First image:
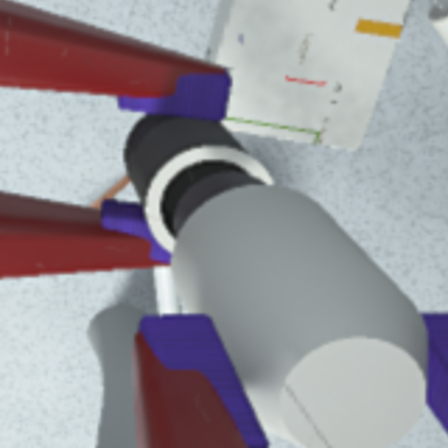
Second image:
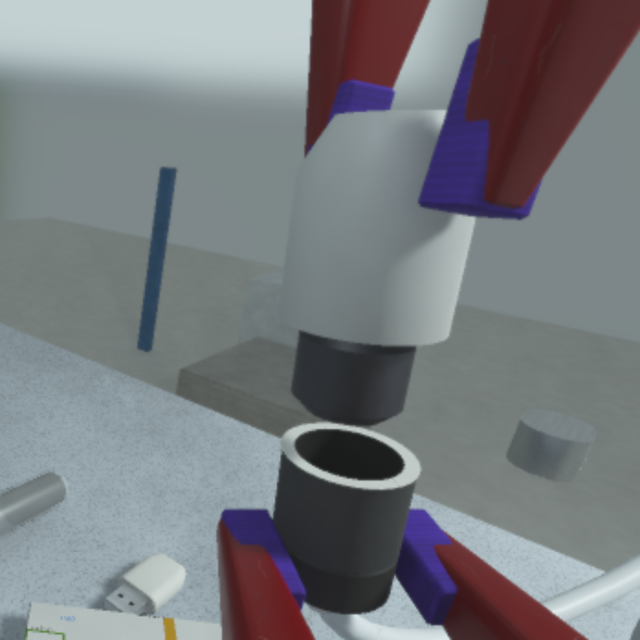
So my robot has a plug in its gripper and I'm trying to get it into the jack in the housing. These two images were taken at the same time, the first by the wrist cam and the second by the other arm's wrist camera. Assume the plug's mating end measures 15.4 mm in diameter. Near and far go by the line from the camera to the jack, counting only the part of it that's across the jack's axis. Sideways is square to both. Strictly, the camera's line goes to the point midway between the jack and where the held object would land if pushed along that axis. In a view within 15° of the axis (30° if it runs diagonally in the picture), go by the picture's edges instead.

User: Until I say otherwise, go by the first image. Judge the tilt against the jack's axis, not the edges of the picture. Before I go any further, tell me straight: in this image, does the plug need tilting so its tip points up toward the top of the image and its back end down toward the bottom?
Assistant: No
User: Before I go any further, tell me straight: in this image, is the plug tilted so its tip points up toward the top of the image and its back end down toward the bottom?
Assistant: Yes
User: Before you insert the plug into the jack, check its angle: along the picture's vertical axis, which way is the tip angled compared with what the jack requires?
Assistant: Up
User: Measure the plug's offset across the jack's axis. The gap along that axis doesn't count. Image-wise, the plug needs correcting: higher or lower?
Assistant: Lower
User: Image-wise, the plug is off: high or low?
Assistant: High
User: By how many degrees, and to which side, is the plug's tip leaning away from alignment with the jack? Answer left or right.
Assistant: 2.0 degrees, left
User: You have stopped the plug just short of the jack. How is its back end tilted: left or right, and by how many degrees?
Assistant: Right, 2.0°
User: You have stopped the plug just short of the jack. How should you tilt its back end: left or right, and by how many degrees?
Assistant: Left, 2.0°
